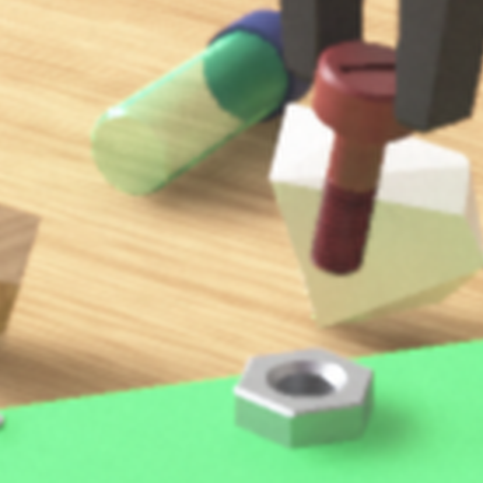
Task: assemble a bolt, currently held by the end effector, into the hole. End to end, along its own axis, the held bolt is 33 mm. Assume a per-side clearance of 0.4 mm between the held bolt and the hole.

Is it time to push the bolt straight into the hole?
No. Tilt the bolt's upper end 8 degrees left and 10 degrees farther from the camera, pivoting on its lower end. Shift the bolt 3.8 mm left and 7.8 mm closer to the camera. Then slide it straight in.

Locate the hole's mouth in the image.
(305, 378)

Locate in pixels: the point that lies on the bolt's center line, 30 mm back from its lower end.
(371, 85)

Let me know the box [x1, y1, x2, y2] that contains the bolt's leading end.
[309, 245, 362, 277]

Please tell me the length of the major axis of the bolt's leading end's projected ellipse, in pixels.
54 px

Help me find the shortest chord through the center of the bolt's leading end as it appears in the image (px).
31 px

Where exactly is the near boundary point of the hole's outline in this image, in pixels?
(305, 393)

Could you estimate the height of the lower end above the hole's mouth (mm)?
15.0 mm

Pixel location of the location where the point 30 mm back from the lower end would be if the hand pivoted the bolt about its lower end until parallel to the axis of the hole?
(342, 64)

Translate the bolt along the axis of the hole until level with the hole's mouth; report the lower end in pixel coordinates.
(333, 354)

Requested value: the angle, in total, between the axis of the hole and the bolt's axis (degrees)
13 degrees
